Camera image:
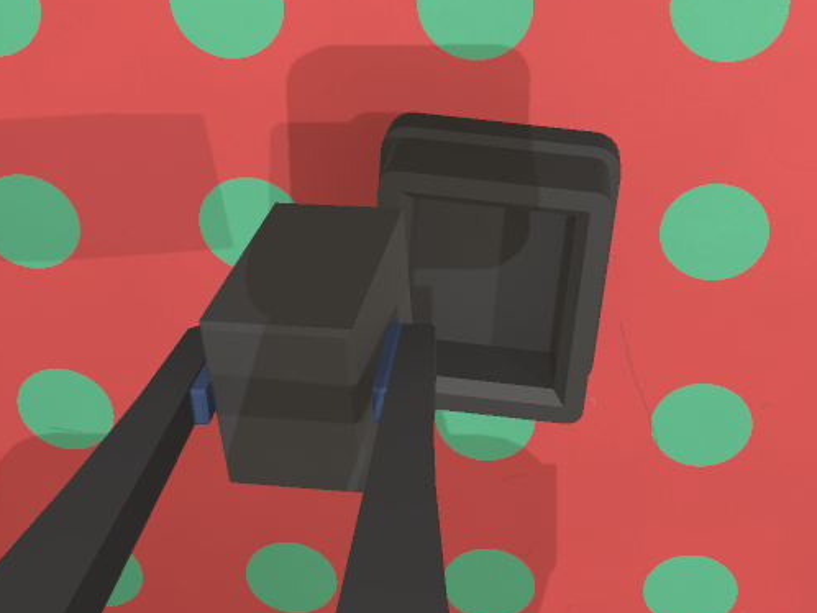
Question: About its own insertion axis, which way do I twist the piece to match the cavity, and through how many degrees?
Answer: Clockwise, through 7 degrees.
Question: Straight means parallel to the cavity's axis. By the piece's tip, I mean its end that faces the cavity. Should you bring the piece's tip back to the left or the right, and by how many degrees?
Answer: The left, 3°
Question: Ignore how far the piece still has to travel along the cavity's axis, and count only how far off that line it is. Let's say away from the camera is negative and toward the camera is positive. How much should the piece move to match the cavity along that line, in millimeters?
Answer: -7.1 mm
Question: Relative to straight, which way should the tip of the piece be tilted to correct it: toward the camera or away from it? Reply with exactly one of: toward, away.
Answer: away
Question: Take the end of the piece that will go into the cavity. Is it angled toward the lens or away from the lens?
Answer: Toward the lens
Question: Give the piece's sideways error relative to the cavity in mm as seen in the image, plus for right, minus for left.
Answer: -21.9 mm
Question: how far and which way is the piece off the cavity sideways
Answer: 21.9 mm left
